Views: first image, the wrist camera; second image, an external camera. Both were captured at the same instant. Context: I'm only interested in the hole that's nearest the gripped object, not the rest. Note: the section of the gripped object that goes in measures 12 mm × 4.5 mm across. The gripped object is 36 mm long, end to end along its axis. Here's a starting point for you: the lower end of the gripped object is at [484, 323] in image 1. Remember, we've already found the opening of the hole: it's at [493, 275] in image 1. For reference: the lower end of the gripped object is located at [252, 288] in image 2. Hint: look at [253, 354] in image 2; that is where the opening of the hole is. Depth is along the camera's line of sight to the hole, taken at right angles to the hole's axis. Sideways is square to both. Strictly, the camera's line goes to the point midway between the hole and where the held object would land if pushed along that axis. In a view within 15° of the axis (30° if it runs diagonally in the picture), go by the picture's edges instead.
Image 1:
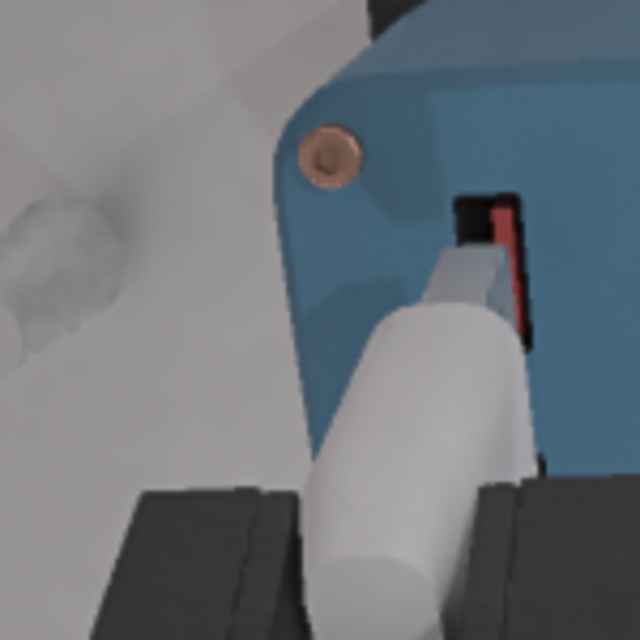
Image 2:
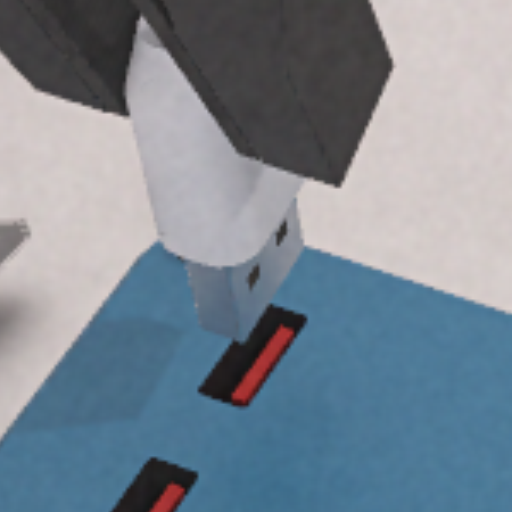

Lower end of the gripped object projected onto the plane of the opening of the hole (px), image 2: [261, 359]
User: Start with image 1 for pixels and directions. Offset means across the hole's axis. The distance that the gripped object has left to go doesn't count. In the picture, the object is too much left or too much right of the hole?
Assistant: Too much right
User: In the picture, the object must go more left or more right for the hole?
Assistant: More left
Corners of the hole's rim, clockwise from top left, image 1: [451, 195], [521, 191], [535, 353], [468, 355]
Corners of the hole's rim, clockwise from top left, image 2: [261, 300], [310, 317], [245, 410], [195, 392]
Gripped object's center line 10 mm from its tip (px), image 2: [238, 215]
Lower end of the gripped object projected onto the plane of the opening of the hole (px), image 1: [506, 278]
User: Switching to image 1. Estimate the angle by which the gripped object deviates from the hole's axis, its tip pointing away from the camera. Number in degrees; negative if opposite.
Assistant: -5
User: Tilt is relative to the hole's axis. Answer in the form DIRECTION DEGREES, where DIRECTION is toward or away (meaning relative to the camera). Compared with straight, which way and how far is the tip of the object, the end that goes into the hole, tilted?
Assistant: toward 5
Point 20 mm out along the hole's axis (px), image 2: [235, 197]
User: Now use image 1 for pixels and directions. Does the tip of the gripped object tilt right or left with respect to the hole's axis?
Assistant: Left
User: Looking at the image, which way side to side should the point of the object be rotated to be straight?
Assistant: Right
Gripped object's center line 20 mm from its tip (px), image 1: [432, 477]
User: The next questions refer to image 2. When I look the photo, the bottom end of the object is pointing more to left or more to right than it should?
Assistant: right
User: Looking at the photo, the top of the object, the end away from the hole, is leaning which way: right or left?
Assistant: left
